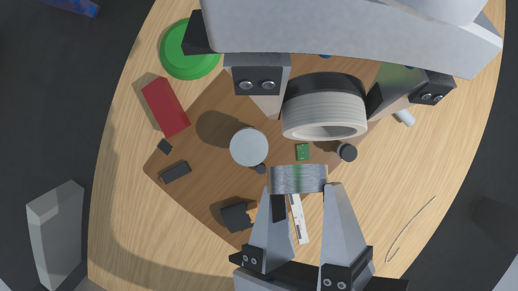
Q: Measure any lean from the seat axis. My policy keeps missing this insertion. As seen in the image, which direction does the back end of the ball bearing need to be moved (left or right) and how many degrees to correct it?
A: Left, 2 degrees
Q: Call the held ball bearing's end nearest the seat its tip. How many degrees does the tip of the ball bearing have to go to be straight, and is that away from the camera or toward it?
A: 2°, toward the camera
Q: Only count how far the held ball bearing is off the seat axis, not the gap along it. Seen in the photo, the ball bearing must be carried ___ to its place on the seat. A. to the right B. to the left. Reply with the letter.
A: A
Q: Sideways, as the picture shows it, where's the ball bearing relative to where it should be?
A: Too far left
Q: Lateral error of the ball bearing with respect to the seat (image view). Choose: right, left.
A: Left
